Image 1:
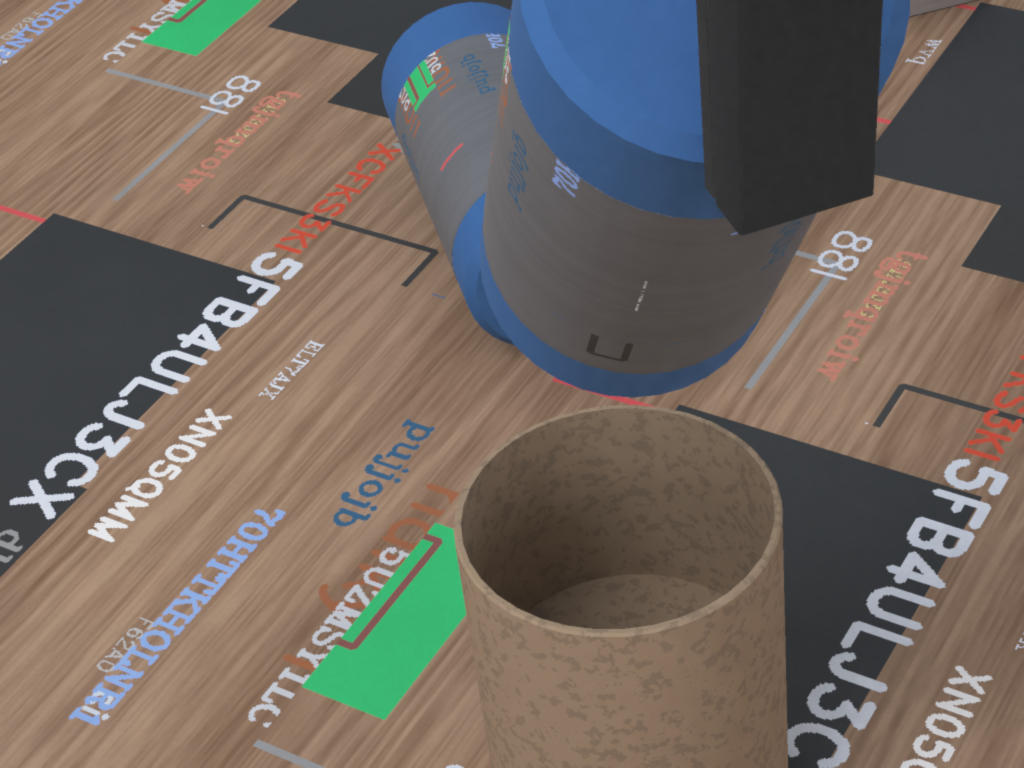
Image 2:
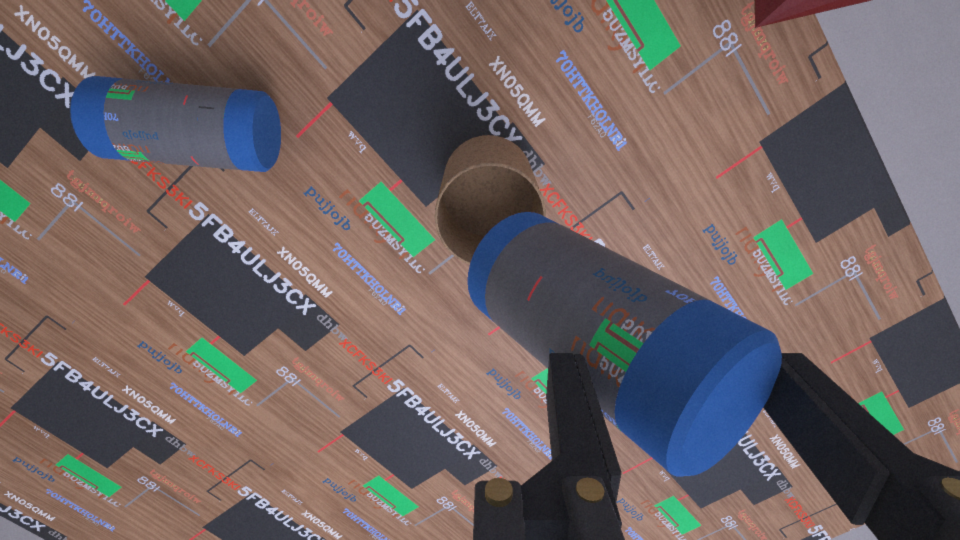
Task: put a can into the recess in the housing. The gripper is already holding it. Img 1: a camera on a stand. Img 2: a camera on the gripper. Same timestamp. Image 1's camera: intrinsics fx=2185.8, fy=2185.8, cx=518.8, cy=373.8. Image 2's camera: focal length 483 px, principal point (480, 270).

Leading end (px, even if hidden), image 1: (624, 261)
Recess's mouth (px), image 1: (616, 512)
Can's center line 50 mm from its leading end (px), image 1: (673, 109)
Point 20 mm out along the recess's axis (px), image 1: (607, 415)
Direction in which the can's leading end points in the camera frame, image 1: [-0.07, 0.30, 0.95]
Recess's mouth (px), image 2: (490, 218)
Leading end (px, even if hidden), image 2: (512, 263)
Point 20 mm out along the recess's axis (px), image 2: (491, 235)
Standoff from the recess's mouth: 0.0525 m
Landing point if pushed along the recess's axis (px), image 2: (505, 214)
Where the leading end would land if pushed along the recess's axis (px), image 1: (646, 536)
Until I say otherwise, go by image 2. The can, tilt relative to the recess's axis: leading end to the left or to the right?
Left
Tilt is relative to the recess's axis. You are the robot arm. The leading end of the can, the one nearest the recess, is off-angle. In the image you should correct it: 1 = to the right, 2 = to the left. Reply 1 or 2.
1
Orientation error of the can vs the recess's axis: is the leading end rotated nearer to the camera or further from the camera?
Nearer
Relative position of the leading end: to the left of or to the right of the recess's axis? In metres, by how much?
Right, 0.0068 m
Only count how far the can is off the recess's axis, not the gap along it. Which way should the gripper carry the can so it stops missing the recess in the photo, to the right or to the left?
It should carry it to the left.
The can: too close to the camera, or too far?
Too close
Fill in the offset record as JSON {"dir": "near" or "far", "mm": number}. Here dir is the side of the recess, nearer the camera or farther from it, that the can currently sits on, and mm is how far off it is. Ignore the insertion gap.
{"dir": "near", "mm": 1.4}
